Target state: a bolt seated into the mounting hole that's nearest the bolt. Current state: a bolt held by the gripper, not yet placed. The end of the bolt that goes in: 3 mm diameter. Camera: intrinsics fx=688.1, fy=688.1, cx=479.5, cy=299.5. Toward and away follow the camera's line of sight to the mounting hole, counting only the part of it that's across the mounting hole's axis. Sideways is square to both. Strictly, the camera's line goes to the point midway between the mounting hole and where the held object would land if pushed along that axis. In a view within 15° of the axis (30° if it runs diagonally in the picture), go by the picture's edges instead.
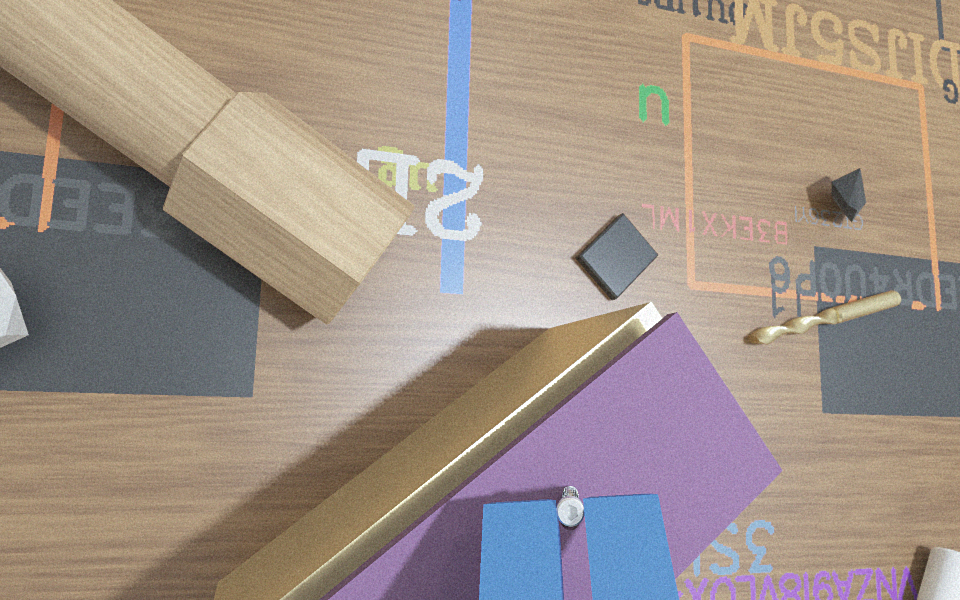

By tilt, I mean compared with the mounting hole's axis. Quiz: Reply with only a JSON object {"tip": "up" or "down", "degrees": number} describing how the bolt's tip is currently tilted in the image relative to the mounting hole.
{"tip": "up", "degrees": 10.4}
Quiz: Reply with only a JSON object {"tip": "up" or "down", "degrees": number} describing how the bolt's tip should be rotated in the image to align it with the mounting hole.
{"tip": "down", "degrees": 10.4}
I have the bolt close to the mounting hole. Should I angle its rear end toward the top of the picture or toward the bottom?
Top
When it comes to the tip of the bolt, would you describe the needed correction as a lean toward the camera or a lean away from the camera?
Toward
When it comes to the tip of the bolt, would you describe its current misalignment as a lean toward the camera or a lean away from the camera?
Away
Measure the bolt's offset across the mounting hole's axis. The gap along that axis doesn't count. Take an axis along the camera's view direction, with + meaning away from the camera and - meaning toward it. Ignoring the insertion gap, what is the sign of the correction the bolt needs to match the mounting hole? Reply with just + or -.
+
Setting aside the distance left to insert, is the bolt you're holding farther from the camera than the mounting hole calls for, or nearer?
Nearer
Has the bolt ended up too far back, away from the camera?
No
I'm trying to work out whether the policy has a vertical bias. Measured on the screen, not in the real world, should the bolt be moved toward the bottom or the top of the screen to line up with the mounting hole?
Bottom
